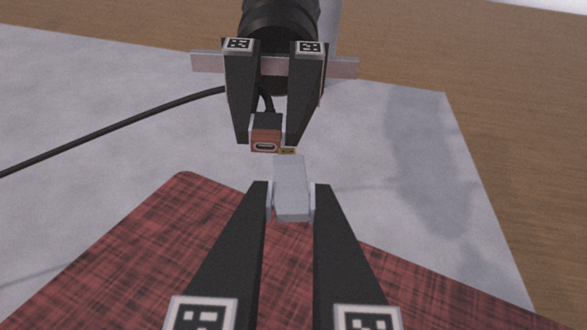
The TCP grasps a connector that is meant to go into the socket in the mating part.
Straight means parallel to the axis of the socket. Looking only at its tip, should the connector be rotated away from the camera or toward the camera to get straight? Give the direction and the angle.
Toward the camera, 4°
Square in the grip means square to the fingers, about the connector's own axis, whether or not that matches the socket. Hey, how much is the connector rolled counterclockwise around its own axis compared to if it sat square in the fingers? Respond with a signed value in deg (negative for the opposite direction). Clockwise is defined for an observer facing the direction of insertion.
0
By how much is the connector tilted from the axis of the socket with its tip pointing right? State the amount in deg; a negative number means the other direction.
-5
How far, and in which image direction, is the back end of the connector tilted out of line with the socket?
5° to the right
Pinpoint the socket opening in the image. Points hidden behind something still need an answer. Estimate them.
(265, 146)
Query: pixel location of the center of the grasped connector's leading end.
(286, 149)
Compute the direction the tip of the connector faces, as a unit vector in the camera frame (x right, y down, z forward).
[-0.07, -0.62, 0.78]
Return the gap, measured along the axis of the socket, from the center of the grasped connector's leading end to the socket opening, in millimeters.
1.3
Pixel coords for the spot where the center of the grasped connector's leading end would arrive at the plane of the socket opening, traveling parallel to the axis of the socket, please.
(287, 147)
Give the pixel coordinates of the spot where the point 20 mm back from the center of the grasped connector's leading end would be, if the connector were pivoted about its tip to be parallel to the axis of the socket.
(284, 179)
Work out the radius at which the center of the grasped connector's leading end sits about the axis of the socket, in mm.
10.1
